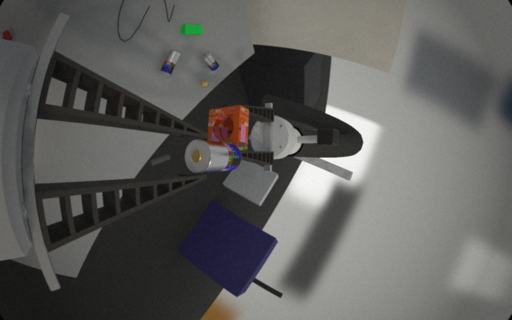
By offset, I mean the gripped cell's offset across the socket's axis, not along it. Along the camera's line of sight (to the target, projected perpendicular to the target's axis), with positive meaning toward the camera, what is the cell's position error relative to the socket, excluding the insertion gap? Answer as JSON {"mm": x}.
{"mm": 19}

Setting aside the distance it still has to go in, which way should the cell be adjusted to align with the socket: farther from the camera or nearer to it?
Farther

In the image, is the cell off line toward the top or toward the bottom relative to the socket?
Toward the bottom

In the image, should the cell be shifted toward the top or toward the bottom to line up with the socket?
Toward the top

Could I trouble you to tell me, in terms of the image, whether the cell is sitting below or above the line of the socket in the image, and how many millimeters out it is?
Below, 29 mm

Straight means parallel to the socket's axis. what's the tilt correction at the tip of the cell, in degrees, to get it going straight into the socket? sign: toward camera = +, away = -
+6°

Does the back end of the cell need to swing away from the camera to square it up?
Yes

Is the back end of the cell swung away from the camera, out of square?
No
